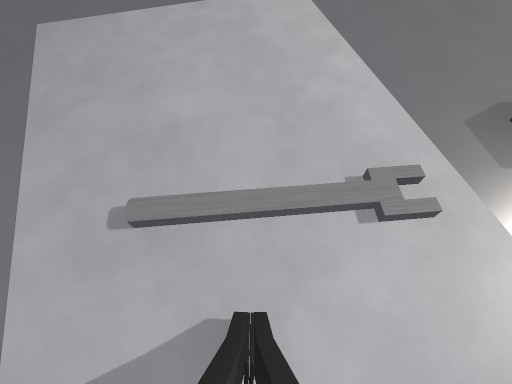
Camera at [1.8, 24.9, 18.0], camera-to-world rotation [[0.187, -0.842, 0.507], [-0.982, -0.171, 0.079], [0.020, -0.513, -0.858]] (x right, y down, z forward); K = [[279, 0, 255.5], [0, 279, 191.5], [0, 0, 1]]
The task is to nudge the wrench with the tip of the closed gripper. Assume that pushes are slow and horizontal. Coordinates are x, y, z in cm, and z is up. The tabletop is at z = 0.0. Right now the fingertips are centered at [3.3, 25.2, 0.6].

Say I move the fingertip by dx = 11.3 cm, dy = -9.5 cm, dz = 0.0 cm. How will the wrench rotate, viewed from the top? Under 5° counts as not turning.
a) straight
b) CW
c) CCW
c

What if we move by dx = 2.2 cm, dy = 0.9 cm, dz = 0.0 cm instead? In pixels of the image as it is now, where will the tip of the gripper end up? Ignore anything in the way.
[242, 284]
